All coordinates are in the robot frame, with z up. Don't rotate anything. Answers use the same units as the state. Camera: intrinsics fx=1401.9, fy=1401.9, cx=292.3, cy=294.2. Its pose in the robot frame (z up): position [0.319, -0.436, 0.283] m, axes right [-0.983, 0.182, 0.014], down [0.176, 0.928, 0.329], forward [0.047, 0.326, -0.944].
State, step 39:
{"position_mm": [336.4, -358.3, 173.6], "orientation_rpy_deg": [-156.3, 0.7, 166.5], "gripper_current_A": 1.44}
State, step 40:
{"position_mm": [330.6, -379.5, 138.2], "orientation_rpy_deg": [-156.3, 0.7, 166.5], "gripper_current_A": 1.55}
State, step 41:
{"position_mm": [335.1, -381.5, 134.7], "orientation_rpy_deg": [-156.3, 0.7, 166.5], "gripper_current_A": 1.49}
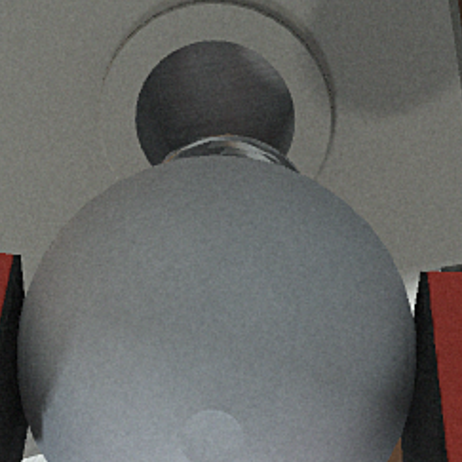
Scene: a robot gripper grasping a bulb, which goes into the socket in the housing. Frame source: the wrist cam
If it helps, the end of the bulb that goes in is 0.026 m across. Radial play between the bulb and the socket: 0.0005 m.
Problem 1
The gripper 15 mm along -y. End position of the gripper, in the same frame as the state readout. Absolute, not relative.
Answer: [335.1, -396.5, 134.7]
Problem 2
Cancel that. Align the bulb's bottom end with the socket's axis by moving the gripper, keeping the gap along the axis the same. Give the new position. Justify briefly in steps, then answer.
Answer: Now at [335.1, -381.5, 134.7]
Move by [1.9, -7.3, 0.0]
x: 335.1 + 1.9 = 337.0
y: -381.5 - 7.3 = -388.8
z: 134.7 + 0.0 = 134.7
So: [337.0, -388.8, 134.7]
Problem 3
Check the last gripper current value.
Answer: 1.49 A
